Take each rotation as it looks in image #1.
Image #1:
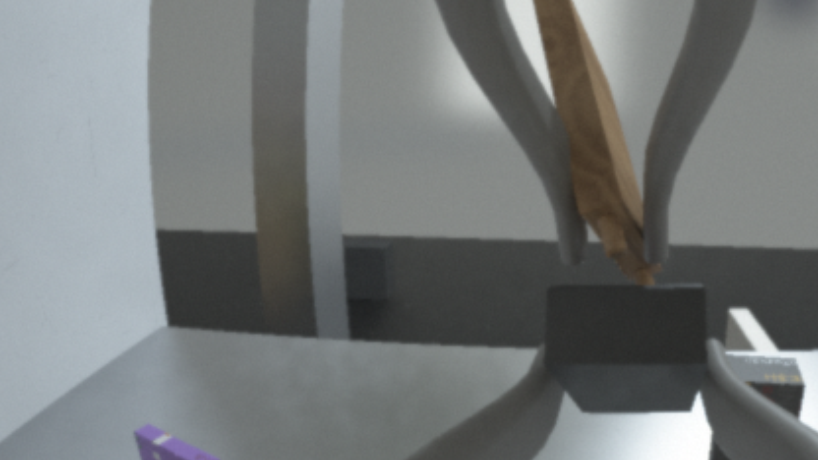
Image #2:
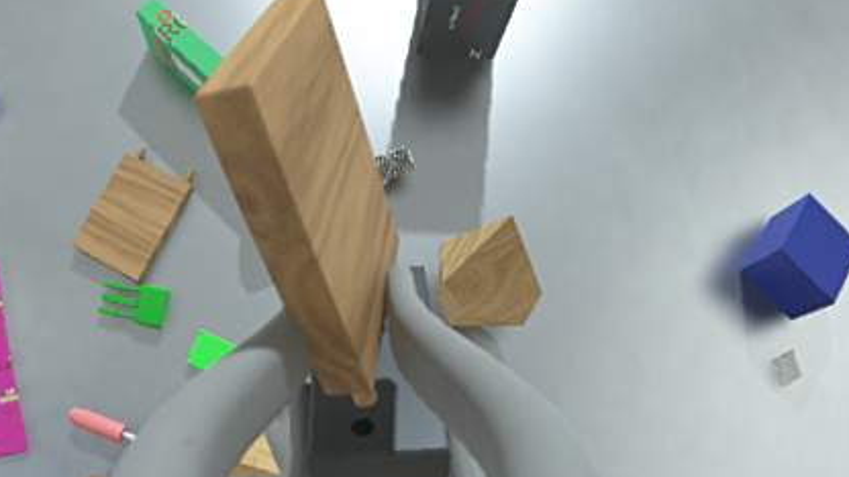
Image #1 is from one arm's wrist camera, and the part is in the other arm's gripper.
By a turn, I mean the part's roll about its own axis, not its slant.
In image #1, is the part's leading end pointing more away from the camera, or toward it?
Toward
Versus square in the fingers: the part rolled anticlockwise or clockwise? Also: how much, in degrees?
Anticlockwise, 10°
